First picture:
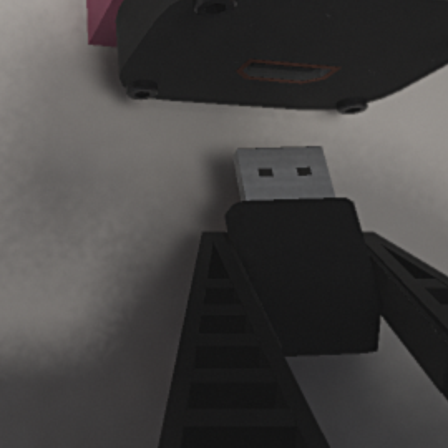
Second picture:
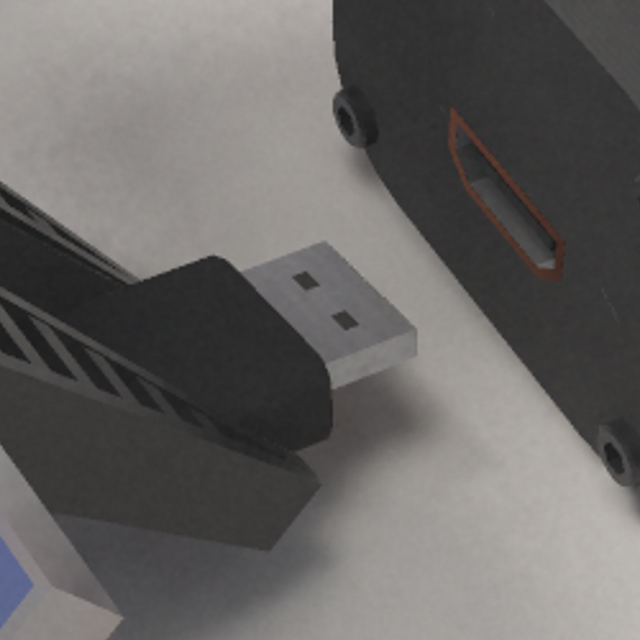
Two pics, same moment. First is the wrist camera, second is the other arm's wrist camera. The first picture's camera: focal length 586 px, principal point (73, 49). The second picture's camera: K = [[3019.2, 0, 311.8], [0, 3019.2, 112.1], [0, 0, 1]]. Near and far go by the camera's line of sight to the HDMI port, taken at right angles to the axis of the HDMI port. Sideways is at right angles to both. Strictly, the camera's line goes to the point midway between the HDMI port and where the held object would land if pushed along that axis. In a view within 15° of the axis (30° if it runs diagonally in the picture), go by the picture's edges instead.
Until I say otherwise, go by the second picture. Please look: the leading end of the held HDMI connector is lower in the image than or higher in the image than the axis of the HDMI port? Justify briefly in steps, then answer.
Tip at (372, 305), HDMI port at (504, 203)
Gap along the axis ≈ 11.7 mm
Pushed straight in, it lands at (496, 251)
Its miss has a component of 41.7 px toward the bottom of the picture
Scale that way ≈ 12.48 px/mm
Offset = 41.7 / 12.48 = 3.3 mm
So: Lower

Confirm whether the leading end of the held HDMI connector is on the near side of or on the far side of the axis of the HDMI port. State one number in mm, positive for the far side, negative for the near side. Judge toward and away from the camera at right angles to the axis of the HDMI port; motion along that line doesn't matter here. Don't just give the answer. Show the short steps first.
The second picture: tip at (372, 305), HDMI port at (504, 203)
The first picture: tip at (275, 151), HDMI port at (284, 72)
Let g be the gap along the axis, d the offset away from the second picture's camera, and s the offset downward in the second picture
s ≈ 3.3 mm
In the second picture it looks 12.9 mm out along the axis: 0.92 g + 0.4 d = 12.9
In the first picture it looks -3.9 mm across the axis (right is positive): -0.94 d + 0.33 s = -3.9
Solving: g = 11.7 mm, d = 5.3 mm
So: 5.3

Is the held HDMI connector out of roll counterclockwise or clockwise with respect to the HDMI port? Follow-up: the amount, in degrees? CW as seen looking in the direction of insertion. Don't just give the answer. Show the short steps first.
Across its tip, its midline runs from (372, 282) to (373, 328)
Matched to the HDMI port, that would run from (375, 286) to (370, 324)
So it's rolled about 13° counterclockwise
So: Counterclockwise, 13°

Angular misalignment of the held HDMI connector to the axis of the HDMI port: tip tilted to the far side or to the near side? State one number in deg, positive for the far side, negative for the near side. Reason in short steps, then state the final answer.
If it were straight, the held HDMI connector would be seen about 70° from end-on
It's seen about 66° from end-on
Its tail end leans 70 - 66 = 4° to the near side, so its tip points to the far side
So: 4

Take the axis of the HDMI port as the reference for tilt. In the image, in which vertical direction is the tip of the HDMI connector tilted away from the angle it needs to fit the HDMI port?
Down

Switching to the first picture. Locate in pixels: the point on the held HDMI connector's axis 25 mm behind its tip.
(311, 316)

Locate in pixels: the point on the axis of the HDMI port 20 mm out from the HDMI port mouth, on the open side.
(309, 192)

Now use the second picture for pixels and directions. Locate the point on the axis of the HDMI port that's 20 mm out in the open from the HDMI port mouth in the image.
(285, 296)

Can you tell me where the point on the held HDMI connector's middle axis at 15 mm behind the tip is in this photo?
(207, 368)

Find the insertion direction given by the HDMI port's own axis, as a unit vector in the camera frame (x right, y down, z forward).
[0.87, -0.35, 0.35]

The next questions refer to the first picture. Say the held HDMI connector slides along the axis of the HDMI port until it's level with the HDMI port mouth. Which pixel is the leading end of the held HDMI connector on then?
(263, 87)

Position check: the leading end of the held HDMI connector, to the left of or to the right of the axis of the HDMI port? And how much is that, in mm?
Left, 3.8 mm

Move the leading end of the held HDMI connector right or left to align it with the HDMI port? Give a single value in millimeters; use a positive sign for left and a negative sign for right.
-3.8
